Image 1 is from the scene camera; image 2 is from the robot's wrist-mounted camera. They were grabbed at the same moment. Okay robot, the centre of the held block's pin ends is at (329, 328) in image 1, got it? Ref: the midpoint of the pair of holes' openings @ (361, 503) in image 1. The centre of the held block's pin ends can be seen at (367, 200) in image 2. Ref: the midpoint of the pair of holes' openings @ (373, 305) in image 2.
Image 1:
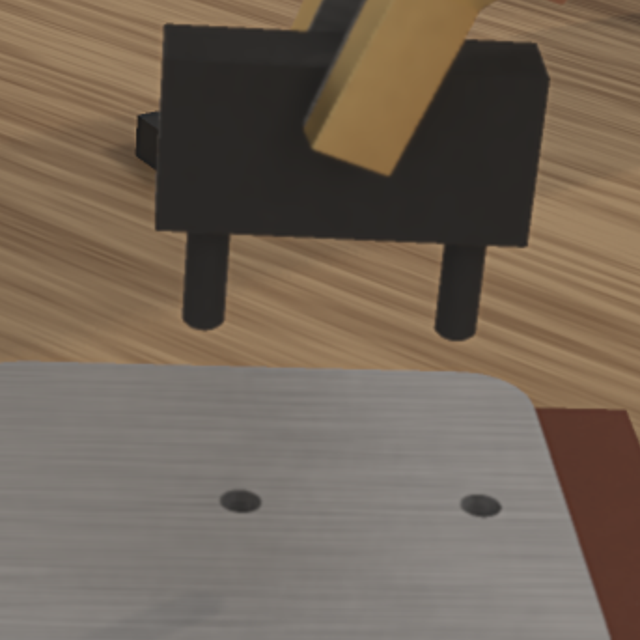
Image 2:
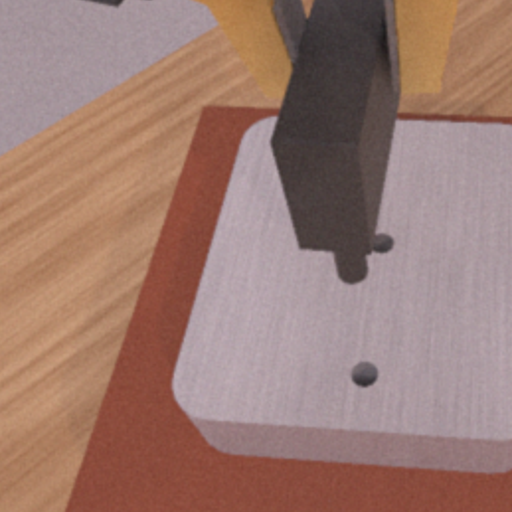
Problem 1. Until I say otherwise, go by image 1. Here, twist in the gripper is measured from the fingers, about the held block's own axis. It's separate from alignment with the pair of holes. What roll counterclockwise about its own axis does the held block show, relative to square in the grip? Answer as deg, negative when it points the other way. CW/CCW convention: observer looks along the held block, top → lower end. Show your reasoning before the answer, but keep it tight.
Across its lower end, its midline runs from (182, 321) to (474, 334)
Square in the fingers, that would run from (183, 331) to (471, 325)
So it's rolled about 8° clockwise
=> -8

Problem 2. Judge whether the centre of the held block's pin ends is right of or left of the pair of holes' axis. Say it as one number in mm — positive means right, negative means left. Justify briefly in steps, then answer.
Lower end at (329, 328), pair of holes at (361, 503)
Gap along the axis ≈ 26.9 mm
Pushed straight in, it lands at (313, 502)
Its miss has a component of 47.8 px left
Scale that way ≈ 7.42 px/mm
Offset = 47.8 / 7.42 = 6.4 mm
=> -6.4

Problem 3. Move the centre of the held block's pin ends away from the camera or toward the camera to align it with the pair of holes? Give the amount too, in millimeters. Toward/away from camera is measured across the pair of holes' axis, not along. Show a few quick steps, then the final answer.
Image 1: lower end at (329, 328), pair of holes at (361, 503)
Image 2: lower end at (367, 200), pair of holes at (373, 305)
Let g be the gap along the axis, d the offset away from image 1's camera, and s the offset to the right in image 1
s ≈ -6.4 mm
In image 1 it looks 22.0 mm out along the axis: 0.84 g + 0.54 d + 0.01 s = 22.0
In image 2 it looks 1.5 mm across the axis (right is positive): 0.93 d - 0.37 s = 1.5
Solving: g = 26.9 mm, d = -0.9 mm
=> 0.9 mm away

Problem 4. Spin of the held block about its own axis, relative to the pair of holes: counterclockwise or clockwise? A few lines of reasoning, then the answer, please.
Across its lower end, its midline runs from (182, 321) to (474, 334)
Matched to the pair of holes, that would run from (182, 324) to (474, 332)
So it's rolled about 2° clockwise
=> Clockwise
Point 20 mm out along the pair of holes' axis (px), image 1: (374, 375)
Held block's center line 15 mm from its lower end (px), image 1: (338, 224)
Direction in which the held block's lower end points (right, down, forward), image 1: [-0.07, 0.88, 0.46]
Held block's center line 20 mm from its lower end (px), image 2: (357, 121)
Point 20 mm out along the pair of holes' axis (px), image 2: (366, 250)
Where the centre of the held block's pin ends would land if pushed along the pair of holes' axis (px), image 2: (377, 279)

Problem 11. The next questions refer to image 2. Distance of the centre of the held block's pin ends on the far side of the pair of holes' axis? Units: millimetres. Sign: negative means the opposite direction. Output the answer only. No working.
6.4
